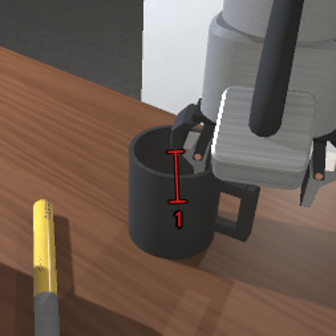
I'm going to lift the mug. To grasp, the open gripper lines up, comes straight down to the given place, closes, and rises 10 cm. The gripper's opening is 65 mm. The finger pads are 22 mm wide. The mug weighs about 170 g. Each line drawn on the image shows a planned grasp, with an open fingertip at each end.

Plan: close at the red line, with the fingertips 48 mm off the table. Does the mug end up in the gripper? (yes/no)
no
